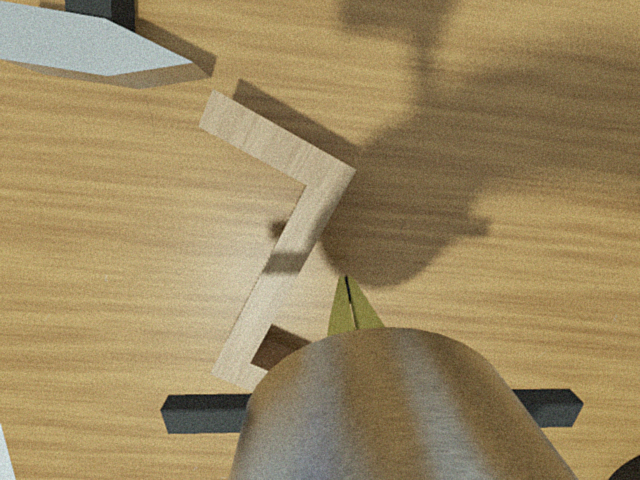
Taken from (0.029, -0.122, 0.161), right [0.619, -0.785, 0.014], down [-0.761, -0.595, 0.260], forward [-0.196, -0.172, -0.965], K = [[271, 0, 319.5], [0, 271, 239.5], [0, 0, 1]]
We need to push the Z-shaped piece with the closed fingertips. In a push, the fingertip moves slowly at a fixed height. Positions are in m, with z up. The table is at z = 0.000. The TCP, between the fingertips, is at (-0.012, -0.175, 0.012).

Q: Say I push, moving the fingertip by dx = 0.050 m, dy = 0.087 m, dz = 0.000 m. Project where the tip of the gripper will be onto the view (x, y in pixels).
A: (276, 108)

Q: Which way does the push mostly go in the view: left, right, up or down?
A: up

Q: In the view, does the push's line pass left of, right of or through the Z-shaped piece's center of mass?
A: Right of it

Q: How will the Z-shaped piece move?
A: It slides, and turns counterclockwise by about 25° (seen from above).
